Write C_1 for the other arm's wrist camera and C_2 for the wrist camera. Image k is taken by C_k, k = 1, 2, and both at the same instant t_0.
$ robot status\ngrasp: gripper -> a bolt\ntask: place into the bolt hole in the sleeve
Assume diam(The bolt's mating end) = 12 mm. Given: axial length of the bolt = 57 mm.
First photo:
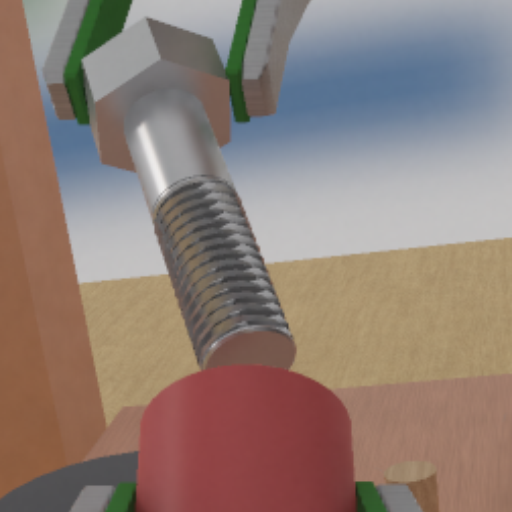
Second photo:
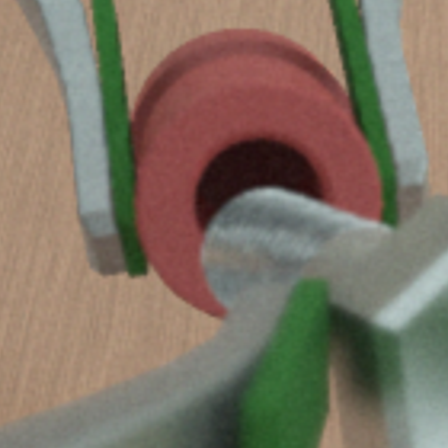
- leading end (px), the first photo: (250, 363)
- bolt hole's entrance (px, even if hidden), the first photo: (245, 429)
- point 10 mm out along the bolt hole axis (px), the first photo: (245, 360)
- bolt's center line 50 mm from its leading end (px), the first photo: (158, 104)
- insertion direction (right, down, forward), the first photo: [0.01, 0.75, -0.66]
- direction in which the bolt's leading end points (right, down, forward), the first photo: [0.27, 0.71, -0.65]
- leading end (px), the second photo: (263, 253)
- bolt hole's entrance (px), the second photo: (259, 203)
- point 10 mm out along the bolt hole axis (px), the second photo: (264, 220)
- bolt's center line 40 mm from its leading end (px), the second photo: (427, 329)
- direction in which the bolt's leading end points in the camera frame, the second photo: [-0.42, -0.05, 0.91]
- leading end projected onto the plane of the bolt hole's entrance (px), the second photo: (258, 232)
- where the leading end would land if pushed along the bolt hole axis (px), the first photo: (250, 444)
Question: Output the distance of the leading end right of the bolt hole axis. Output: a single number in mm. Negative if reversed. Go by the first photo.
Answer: 0.5
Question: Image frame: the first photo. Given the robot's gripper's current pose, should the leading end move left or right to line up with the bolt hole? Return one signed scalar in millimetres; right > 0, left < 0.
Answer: -0.5
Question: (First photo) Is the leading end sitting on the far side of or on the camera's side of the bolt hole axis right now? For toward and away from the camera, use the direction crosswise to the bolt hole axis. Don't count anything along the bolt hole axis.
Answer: far side
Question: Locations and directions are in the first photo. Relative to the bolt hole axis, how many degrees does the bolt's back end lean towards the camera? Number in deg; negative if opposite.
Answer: -1.1
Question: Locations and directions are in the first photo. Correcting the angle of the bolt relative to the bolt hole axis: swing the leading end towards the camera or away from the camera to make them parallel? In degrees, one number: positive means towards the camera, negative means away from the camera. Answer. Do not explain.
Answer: -1.1
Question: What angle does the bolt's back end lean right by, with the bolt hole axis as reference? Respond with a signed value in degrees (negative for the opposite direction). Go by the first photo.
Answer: -14.7
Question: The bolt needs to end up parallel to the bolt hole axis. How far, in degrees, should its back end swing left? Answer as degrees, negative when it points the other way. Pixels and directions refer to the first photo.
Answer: -14.7
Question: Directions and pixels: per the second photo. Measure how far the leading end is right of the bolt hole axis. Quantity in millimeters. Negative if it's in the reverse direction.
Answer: -0.1
